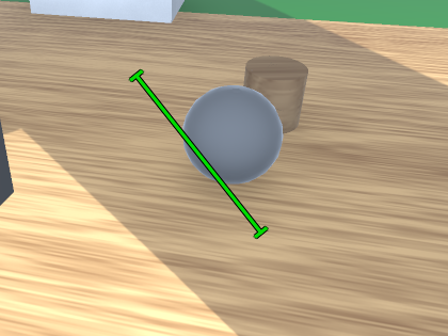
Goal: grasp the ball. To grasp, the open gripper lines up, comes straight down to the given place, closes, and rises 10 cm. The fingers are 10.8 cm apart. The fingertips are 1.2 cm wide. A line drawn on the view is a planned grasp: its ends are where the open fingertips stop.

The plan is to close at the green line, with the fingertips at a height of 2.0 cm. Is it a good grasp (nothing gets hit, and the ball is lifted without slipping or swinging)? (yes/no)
no
